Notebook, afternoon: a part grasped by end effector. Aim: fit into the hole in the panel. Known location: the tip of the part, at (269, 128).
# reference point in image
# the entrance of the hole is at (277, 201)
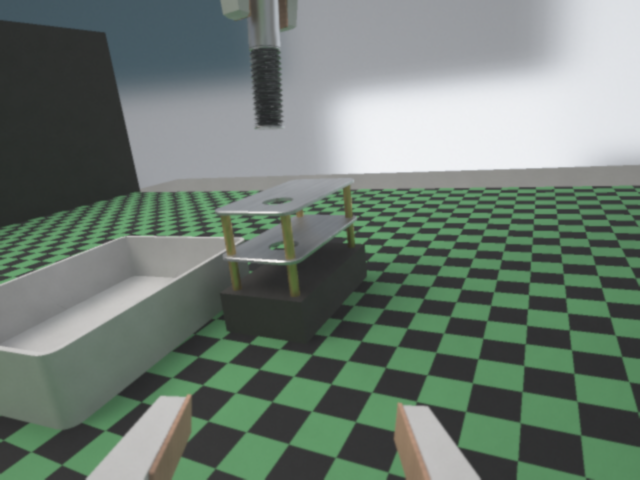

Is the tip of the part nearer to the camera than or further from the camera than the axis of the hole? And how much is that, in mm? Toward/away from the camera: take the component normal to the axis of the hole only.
Unclear from this view: probably between 2 mm nearer and 10 mm further. I'd look again from closer, or from another side.
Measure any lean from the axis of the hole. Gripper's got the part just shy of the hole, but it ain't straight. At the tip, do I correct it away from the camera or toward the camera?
Away
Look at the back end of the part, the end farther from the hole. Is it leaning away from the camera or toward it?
Away
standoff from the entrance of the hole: 37 mm
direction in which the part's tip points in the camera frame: [0.04, 0.98, 0.20]
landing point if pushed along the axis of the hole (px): (278, 200)
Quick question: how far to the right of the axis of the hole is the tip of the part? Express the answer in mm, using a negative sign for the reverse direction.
0
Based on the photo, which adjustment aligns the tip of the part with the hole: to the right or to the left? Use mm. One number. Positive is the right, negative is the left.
0
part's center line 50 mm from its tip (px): (263, 23)
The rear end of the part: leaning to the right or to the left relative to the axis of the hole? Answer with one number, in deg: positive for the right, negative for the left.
+4
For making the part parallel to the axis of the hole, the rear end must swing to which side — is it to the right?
no
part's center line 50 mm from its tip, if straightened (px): (255, 22)
